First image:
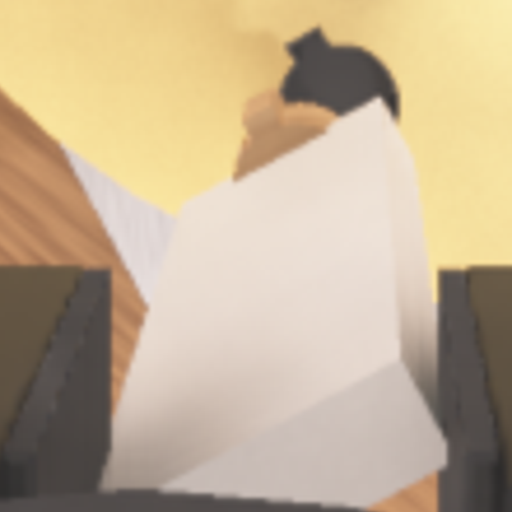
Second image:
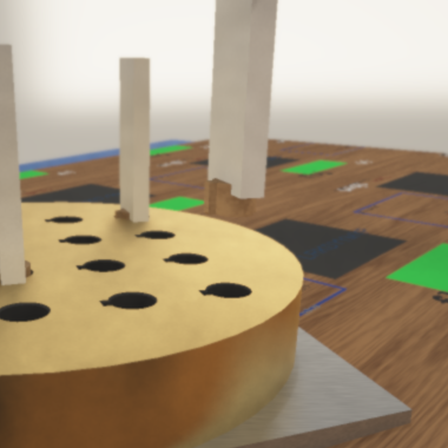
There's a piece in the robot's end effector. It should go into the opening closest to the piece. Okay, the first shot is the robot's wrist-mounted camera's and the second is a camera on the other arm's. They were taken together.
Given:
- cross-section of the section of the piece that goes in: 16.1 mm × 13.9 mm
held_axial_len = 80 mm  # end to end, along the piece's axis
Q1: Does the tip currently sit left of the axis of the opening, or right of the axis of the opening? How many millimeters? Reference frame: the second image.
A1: 0.0 mm
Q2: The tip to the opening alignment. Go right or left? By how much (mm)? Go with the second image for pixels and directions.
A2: 0.0 mm
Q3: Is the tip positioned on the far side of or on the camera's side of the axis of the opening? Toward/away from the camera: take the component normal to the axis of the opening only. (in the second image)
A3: camera's side
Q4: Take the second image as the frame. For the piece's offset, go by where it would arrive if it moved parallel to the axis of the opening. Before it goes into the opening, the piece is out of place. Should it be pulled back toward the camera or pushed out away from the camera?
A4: Pushed out
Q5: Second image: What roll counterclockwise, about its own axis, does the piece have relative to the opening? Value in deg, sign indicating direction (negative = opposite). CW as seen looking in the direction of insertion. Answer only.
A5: 0
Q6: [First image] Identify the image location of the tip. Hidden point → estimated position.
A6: (299, 164)
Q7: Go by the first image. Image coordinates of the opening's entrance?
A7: (339, 104)
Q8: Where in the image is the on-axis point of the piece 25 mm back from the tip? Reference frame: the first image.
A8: (292, 234)
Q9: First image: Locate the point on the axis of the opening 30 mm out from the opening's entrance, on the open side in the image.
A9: (337, 170)
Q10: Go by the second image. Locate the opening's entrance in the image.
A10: (228, 290)
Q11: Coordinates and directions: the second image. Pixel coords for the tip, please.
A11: (233, 212)
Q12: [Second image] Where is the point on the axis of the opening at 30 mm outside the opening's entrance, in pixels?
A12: (233, 200)
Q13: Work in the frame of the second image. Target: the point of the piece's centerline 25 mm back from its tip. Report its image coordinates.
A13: (237, 129)
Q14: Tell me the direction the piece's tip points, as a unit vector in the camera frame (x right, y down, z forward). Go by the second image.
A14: [-0.04, 0.94, 0.33]
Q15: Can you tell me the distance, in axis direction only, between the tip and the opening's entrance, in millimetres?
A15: 27.2
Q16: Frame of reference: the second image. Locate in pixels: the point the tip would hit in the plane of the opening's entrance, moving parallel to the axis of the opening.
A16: (228, 294)
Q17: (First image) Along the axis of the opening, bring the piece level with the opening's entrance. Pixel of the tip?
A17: (306, 105)
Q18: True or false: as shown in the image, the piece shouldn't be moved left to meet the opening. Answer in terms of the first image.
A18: True
